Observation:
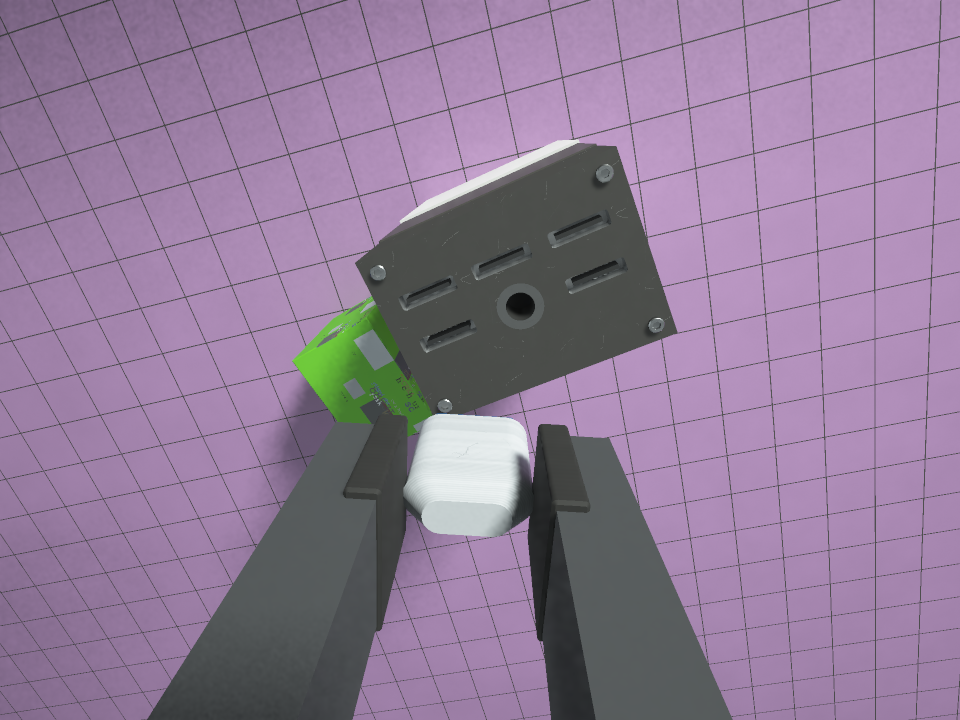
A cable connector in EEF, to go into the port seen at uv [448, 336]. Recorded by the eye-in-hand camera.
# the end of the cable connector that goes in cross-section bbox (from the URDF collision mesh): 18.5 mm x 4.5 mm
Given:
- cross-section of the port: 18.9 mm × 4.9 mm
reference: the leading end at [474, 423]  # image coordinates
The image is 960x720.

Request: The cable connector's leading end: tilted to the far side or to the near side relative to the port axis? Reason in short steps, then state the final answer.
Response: Leading end at [474, 423]
30 mm back along its center line: [468, 492]
If it were straight, that would be at [466, 499]
The difference has a component of 7.0 px to the near side
At about 4.54 px/mm, that's 7.0 / 4.54 = 1.5 mm
Its rear end leans asin(1.5 / 30) = 3° that way, so its leading end points to the far side
=> far side

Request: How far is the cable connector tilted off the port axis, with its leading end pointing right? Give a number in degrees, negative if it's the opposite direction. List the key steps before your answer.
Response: Leading end at [474, 423]
30 mm back along its center line: [468, 492]
If it were straight, that would be at [466, 499]
The difference has a component of 1.0 px right
At about 5.37 px/mm, that's 1.0 / 5.37 = 0.2 mm
Its rear end leans asin(0.2 / 30) = 0° that way
=> 0

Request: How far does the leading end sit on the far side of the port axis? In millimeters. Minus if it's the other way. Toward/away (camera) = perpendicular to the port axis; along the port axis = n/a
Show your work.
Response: Leading end at [474, 423], port at [448, 336]
Gap along the axis ≈ 52.4 mm
Pushed straight in, it lands at [481, 347]
Its miss has a component of 5.4 px to the far side
Scale that way ≈ 2.92 px/mm
Offset = 5.4 / 2.92 = 1.8 mm
=> +1.8

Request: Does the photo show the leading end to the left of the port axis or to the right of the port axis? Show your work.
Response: Leading end at [474, 423], port at [448, 336]
Gap along the axis ≈ 52.4 mm
Pushed straight in, it lands at [481, 347]
Its miss has a component of 35.4 px right
Scale that way ≈ 3.1 px/mm
Offset = 35.4 / 3.1 = 11.4 mm
=> right

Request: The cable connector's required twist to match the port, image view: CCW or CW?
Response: CCW

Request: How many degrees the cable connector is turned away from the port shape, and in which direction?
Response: 27° clockwise

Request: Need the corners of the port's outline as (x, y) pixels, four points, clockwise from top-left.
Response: [418, 340], [471, 318], [478, 331], [425, 353]

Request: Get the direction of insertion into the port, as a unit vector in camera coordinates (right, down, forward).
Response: [0.04, -0.36, 0.93]

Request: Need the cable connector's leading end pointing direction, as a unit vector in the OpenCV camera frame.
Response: [0.02, -0.32, 0.95]

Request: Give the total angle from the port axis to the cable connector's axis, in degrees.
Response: 3°
